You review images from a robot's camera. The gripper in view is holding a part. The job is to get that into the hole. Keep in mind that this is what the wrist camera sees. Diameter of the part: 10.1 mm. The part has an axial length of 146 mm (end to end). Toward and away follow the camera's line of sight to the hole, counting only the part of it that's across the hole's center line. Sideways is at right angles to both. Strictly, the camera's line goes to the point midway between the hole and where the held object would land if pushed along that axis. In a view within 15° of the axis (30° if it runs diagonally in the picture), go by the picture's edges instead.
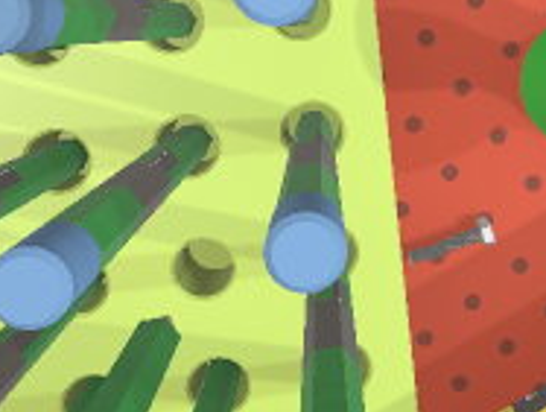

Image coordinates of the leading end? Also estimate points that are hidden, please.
(168, 317)
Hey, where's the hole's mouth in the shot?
(203, 269)
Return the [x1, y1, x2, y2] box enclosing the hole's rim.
[173, 240, 232, 297]
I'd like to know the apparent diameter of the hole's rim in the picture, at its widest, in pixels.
60 px
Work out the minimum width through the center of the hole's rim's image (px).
57 px
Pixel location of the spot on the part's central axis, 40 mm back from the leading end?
(126, 397)
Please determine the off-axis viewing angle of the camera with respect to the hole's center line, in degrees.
18°
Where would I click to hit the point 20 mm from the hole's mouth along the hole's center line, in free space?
(191, 293)
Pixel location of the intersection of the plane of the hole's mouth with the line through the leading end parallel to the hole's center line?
(194, 267)
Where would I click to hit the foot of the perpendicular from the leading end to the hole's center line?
(179, 319)
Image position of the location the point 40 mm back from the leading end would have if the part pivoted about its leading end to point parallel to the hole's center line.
(125, 397)
